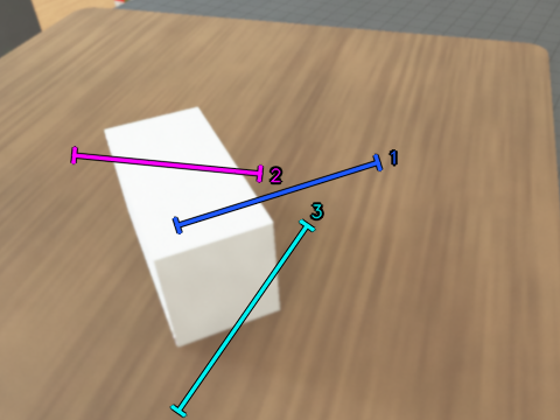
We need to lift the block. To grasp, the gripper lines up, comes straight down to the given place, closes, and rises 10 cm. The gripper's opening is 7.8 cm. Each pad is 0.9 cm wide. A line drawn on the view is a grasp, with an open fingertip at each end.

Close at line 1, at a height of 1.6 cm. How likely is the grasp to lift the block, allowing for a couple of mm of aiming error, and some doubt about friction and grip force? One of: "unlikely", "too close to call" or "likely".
unlikely
